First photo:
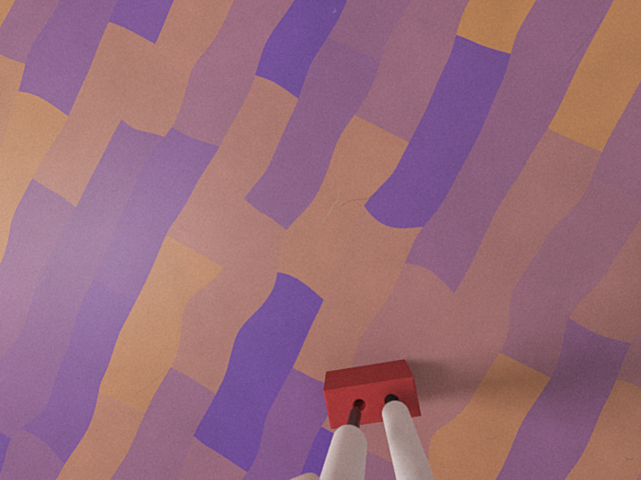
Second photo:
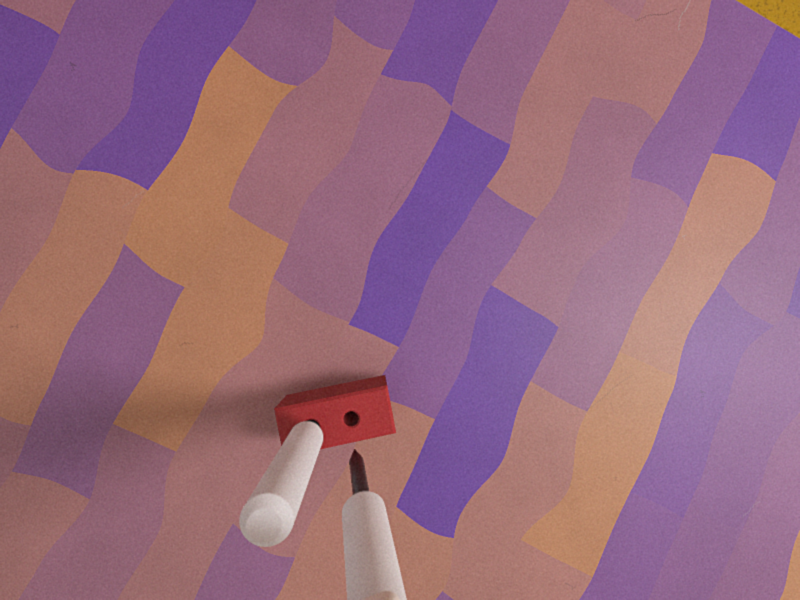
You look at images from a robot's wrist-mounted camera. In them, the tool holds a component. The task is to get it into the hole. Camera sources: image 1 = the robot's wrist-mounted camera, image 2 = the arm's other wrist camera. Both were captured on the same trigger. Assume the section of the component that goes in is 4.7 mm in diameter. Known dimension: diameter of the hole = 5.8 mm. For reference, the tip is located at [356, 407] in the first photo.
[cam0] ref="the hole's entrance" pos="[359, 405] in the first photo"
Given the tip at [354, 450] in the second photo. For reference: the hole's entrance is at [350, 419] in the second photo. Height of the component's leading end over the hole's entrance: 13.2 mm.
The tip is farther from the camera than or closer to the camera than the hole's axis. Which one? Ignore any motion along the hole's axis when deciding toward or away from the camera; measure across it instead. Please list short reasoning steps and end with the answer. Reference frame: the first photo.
The first photo: tip at [356, 407], hole at [359, 405]
The second photo: tip at [354, 450], hole at [350, 419]
Let g be the gap along the axis, d the offset away from the first photo's camera, and s the offset to the right in the first photo
s ≈ -1.4 mm
In the first photo it looks 0.5 mm out along the axis: 0.48 g + 0.88 d + 0.01 s = 0.5
In the second photo it looks 9.6 mm out along the axis: 0.29 g - 0.92 d + 0.25 s = 9.6
Solving: g = 13.2 mm, d = -6.6 mm
So: Closer
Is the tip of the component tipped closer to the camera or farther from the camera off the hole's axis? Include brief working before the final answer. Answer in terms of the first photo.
Tip at [356, 407]
30 mm back along its center line: [349, 442]
If it were straight, that would be at [360, 457]
The difference has a component of 14.5 px closer to the camera
At about 3.07 px/mm, that's 14.5 / 3.07 = 4.7 mm
Its tail end leans asin(4.7 / 30) = 9° that way, so its tip points farther from the camera
So: Farther
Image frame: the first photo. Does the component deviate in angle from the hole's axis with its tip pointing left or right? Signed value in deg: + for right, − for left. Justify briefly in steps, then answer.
Tip at [356, 407]
30 mm back along its center line: [349, 442]
If it were straight, that would be at [360, 457]
The difference has a component of 9.7 px left
At about 3.08 px/mm, that's 9.7 / 3.08 = 3.1 mm
Its tail end leans asin(3.1 / 30) = 6° that way, so its tip points right
So: 6
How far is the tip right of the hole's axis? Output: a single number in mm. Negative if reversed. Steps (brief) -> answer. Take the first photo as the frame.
Tip at [356, 407], hole at [359, 405]
Gap along the axis ≈ 13.2 mm
Pushed straight in, it lands at [355, 391]
Its miss has a component of 3.0 px left
Scale that way ≈ 2.17 px/mm
Offset = 3.0 / 2.17 = 1.4 mm
So: -1.4
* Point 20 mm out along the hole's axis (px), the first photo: [362, 432]
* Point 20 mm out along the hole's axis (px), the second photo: [347, 438]
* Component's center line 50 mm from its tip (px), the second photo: [372, 572]
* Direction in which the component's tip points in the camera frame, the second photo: [-0.19, -0.14, 0.97]
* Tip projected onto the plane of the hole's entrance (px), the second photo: [356, 436]
